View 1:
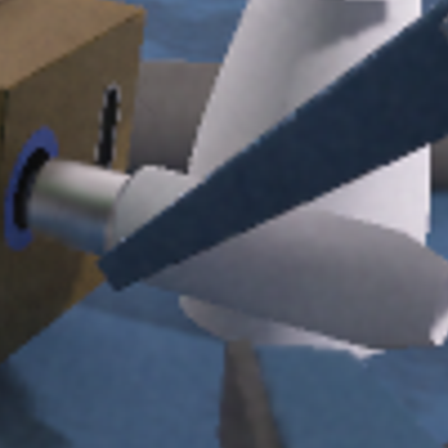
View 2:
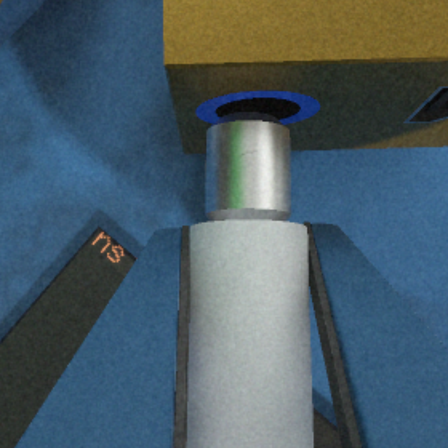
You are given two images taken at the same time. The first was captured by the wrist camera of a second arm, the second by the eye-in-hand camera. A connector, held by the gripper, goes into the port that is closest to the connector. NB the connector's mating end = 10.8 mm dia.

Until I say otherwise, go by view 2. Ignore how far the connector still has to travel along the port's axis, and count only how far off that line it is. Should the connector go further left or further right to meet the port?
right

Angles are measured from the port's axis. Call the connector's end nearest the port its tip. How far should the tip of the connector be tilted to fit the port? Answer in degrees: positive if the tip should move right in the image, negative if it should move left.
-2°
